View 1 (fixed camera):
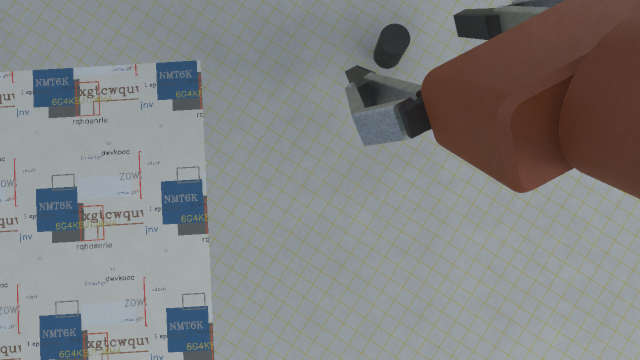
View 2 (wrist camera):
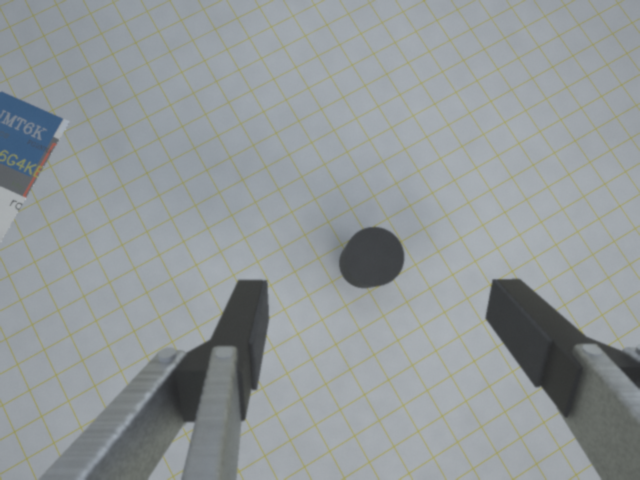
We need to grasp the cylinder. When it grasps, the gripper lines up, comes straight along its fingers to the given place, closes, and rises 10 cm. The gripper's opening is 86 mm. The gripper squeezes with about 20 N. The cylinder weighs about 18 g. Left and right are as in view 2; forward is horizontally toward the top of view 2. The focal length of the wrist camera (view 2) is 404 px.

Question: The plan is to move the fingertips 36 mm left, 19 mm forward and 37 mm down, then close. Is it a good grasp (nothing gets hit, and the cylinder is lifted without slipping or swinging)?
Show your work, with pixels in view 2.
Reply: Open fingertips: [203, 260] and [380, 260]
Their height above the table: 17 mm
Way in: a finger hits the cylinder at [389, 281].
Answer: No.

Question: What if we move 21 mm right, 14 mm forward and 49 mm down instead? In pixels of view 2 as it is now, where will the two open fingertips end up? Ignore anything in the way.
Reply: [320, 271] and [485, 271]
